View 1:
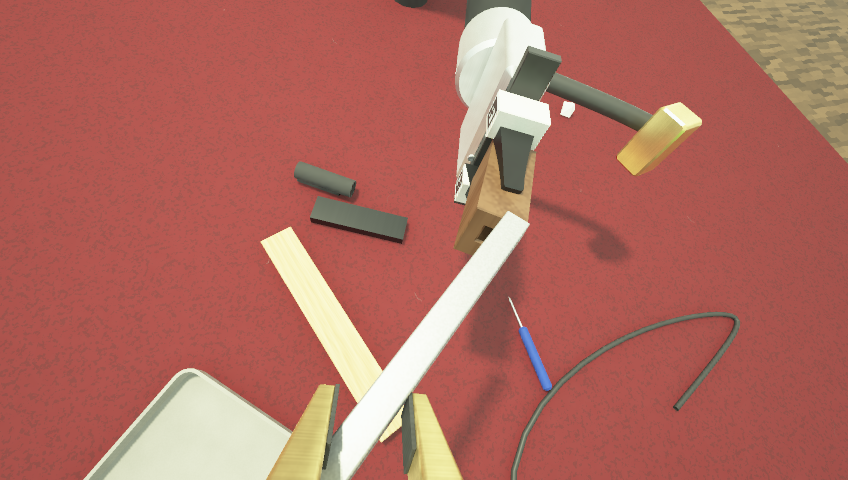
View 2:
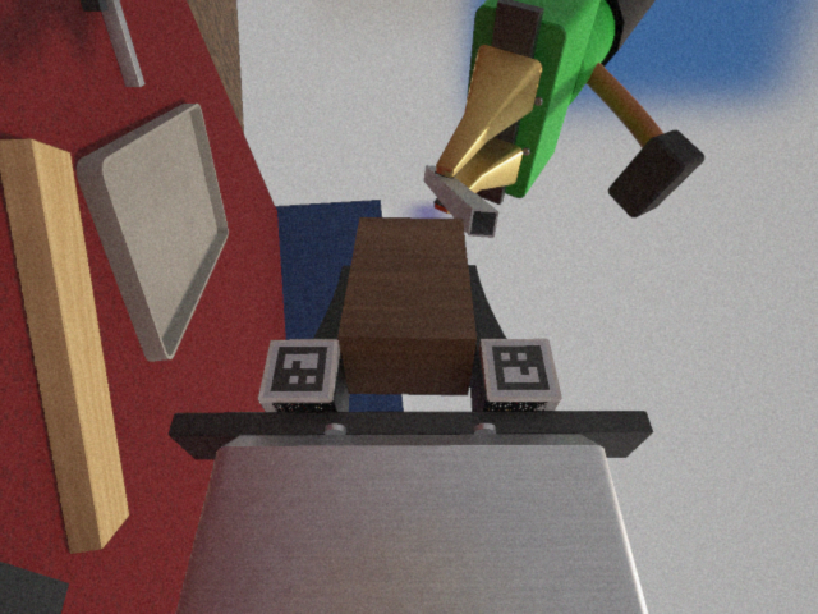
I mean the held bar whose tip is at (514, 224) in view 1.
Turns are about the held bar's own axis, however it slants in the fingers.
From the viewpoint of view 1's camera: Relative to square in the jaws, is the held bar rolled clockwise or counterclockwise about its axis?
Counterclockwise
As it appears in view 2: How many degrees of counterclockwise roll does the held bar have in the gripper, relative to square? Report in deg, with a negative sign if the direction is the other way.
-11
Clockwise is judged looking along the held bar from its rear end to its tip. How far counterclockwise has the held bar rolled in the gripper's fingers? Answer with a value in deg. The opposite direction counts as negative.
11
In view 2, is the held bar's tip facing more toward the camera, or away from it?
Toward
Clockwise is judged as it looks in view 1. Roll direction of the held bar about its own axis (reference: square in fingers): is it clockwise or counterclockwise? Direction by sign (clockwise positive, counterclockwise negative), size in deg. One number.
-11
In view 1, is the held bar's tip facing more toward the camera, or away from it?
Away
